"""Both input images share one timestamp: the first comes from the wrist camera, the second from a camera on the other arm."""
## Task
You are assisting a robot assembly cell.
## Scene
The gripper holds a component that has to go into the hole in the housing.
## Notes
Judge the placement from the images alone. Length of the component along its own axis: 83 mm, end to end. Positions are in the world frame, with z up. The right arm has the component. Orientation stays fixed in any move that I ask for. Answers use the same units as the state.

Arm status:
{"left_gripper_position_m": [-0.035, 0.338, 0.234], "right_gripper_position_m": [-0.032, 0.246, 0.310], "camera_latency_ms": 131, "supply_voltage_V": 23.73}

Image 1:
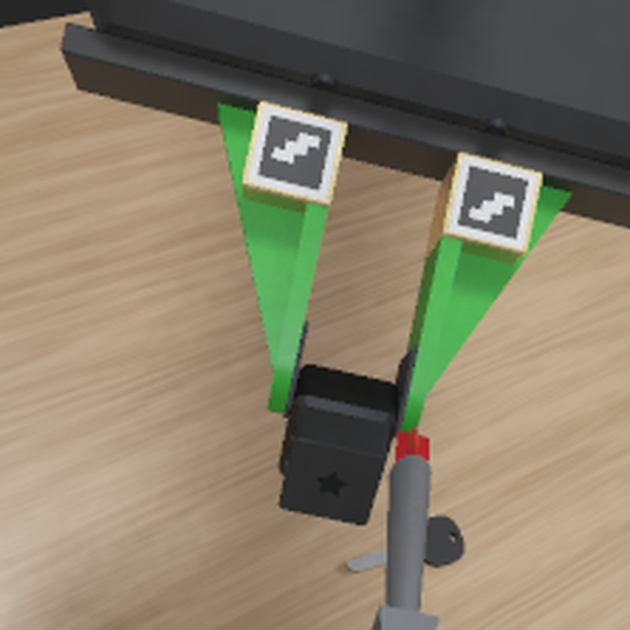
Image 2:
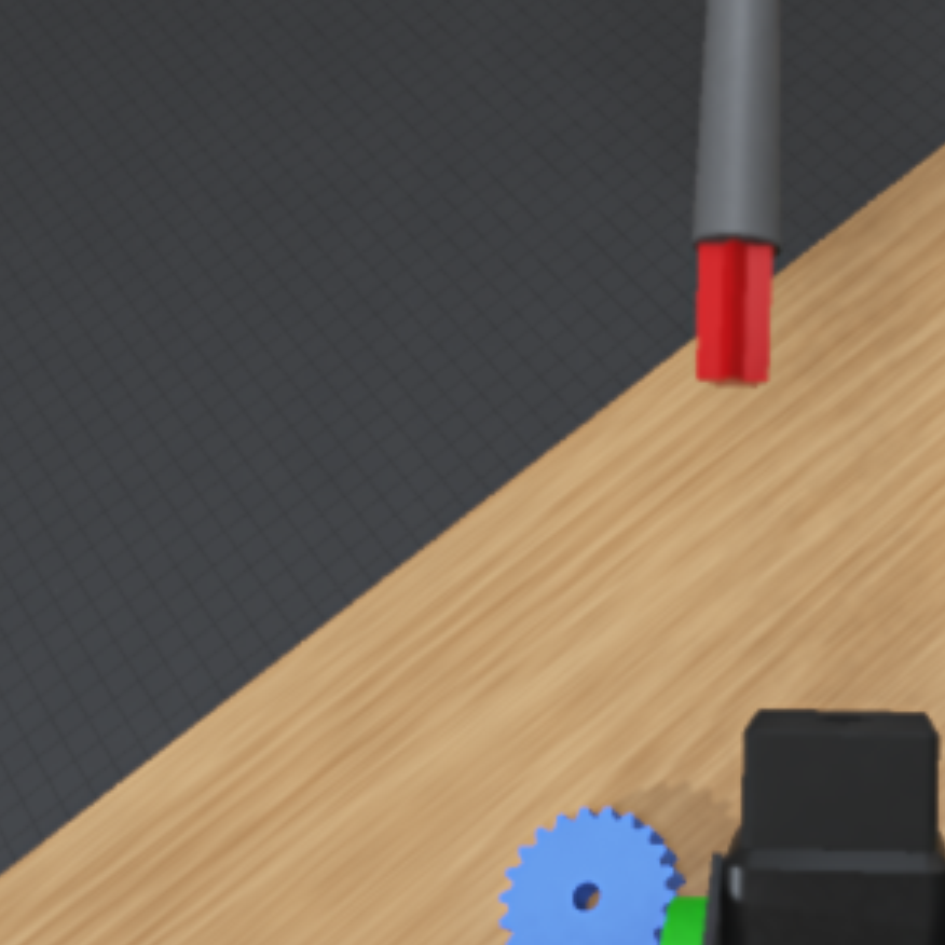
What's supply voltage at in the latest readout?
23.73 V
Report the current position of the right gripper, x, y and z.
[-0.032, 0.246, 0.310]
